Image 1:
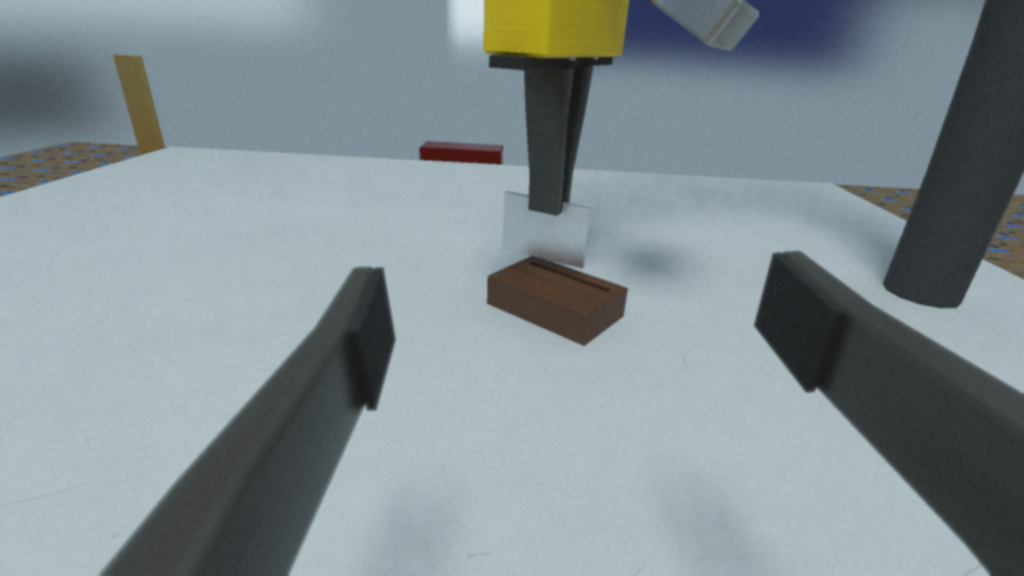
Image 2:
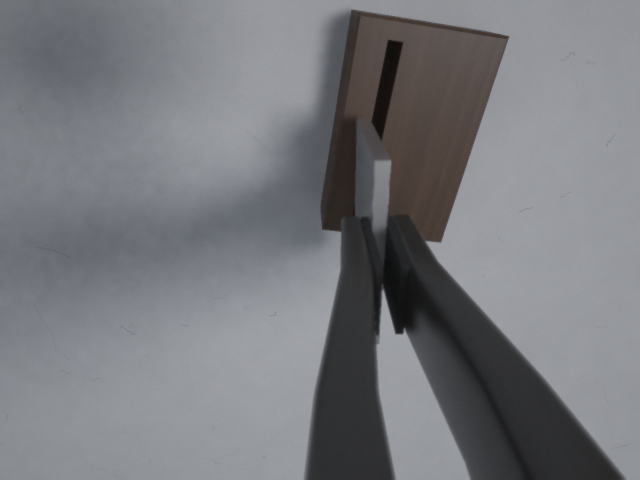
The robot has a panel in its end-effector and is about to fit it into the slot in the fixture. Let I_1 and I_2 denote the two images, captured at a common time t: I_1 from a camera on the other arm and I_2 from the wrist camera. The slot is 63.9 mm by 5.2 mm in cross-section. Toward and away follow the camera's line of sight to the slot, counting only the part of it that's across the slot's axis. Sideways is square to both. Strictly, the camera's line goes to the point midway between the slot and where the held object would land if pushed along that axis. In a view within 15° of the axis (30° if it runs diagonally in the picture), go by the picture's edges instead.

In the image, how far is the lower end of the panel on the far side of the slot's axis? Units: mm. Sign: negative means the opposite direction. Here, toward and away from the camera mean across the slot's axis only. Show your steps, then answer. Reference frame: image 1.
Image 1: leading end at (542, 257), slot at (568, 276)
Image 2: leading end at (360, 202), slot at (375, 137)
Let g be the gap along the axis, d the offset away from image 1's camera, and s the offset to the right in image 1
s ≈ -18.8 mm
In image 1 it looks 11.2 mm out along the axis: 0.91 g + 0.41 d + 0.01 s = 11.2
In image 2 it looks -15.3 mm across the axis (right is positive): -1.0 d + 0.07 s = -15.3
Solving: g = 6.2 mm, d = 14.0 mm
So: 14.0
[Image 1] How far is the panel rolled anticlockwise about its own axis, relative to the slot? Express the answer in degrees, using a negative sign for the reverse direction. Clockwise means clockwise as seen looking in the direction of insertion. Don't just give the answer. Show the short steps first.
Across its leading end, its midline runs from (503, 247) to (584, 268)
Matched to the slot, that would run from (507, 245) to (580, 270)
So it's rolled about 9° anticlockwise
So: 9
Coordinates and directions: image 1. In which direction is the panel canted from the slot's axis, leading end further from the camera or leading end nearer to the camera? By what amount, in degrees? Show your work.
If it were straight, the panel would be seen about 67° from end-on
It's seen about 67° from end-on
Its back end leans 67 - 67 = 0°
So: 0°
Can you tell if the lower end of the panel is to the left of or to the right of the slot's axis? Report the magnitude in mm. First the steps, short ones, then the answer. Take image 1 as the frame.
Leading end at (542, 257), slot at (568, 276)
Gap along the axis ≈ 6.2 mm
Pushed straight in, it lands at (541, 265)
Its miss has a component of 27.2 px to the left
Scale that way ≈ 1.45 px/mm
Offset = 27.2 / 1.45 = 18.8 mm
So: 18.8 mm left
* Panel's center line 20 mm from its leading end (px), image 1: (544, 230)
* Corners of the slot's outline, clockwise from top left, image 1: (528, 263), (532, 261), (611, 289), (607, 292)
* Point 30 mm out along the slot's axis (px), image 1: (572, 234)
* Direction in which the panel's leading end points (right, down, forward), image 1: [-0.04, 0.90, 0.44]
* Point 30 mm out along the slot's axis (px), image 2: (390, 167)
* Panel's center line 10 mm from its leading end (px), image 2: (363, 215)
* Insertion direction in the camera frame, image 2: [-0.03, -0.51, 0.86]
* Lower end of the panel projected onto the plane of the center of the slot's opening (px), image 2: (358, 195)
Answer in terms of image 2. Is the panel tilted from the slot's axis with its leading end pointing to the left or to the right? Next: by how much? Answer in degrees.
0°
